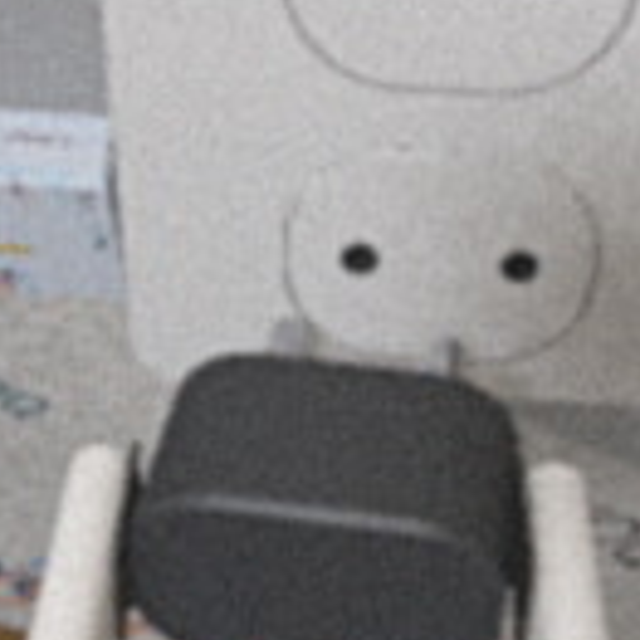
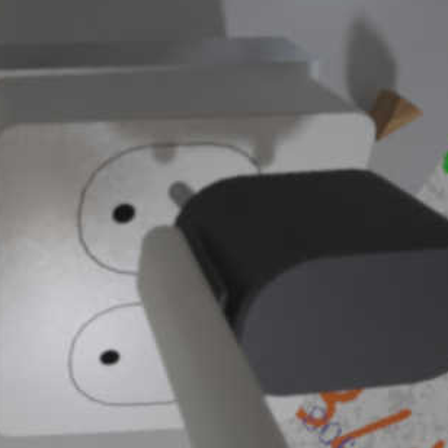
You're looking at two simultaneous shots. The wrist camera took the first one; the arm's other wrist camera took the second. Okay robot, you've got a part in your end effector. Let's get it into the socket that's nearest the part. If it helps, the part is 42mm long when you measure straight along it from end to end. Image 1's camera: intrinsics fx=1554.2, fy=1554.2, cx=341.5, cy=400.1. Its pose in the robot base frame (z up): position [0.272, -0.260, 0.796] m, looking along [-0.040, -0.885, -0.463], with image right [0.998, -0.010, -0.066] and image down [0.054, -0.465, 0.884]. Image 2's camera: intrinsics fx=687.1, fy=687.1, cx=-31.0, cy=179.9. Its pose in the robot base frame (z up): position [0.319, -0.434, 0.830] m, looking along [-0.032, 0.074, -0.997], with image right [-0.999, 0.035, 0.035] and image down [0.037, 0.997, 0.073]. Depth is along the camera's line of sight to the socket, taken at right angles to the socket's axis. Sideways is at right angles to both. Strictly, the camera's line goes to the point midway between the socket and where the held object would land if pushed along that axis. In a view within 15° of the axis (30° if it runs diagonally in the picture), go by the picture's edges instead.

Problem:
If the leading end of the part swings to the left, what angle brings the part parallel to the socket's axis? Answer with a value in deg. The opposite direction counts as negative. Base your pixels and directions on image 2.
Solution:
-5
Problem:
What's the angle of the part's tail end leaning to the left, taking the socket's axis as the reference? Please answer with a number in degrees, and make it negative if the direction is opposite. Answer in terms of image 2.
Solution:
-5
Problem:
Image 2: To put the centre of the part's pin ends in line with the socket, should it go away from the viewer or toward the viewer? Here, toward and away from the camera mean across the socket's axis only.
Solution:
Away
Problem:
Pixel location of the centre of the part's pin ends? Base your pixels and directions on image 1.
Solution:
[368, 338]
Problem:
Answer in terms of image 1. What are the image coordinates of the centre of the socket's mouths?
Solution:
[439, 263]
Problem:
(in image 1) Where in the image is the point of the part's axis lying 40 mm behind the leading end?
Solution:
[314, 584]
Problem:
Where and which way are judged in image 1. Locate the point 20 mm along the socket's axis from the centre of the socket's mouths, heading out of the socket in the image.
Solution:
[436, 366]
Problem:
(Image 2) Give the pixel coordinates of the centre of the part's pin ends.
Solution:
[226, 187]
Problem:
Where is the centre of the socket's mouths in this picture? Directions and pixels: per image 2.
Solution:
[171, 211]
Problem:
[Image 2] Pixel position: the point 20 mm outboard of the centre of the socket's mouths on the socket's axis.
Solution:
[206, 269]
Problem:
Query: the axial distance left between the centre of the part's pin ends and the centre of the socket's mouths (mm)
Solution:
5.0 mm
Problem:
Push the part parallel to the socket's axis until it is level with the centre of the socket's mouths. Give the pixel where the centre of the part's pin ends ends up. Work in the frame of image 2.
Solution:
[216, 174]
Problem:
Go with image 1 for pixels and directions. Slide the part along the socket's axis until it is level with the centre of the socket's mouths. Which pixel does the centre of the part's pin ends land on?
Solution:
[370, 313]
